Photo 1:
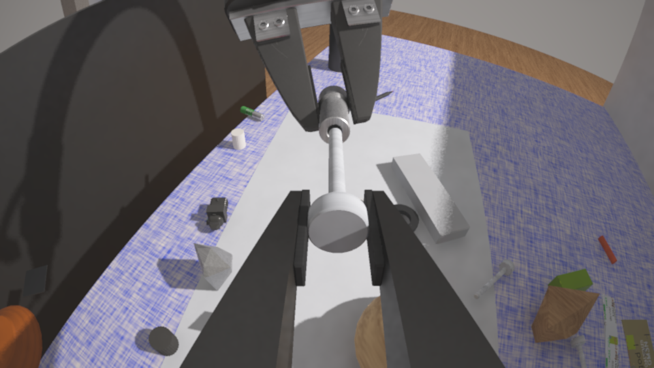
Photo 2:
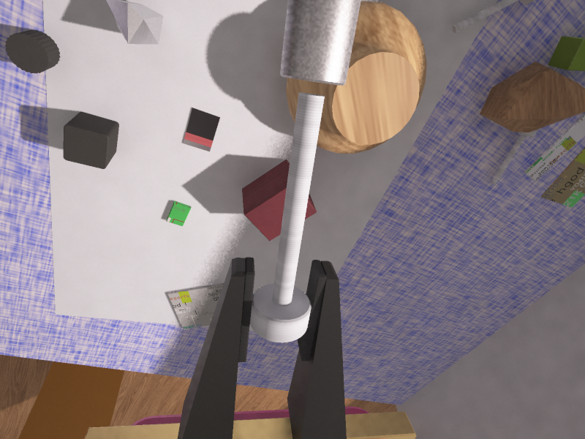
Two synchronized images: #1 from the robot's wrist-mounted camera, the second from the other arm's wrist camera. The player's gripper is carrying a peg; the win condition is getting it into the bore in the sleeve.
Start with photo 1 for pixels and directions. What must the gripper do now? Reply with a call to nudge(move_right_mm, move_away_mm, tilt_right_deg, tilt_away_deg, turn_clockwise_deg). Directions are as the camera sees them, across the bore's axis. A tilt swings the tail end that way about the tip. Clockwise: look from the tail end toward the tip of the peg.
nudge(-0.2, 0.1, 0, 0, 0)
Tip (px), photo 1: [335, 133]
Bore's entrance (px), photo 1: [334, 131]
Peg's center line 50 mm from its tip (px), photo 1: [337, 209]
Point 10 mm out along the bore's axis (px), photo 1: [334, 142]
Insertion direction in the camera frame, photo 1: [0.00, -0.57, 0.82]
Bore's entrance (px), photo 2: [312, 81]
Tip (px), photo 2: [311, 94]
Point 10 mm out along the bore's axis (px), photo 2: [305, 131]
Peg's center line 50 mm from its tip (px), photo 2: [282, 293]
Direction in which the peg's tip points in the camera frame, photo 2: [0.13, -0.90, -0.41]
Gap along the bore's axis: 2.5 mm
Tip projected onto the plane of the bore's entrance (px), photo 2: [313, 81]
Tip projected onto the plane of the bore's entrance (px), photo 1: [335, 131]
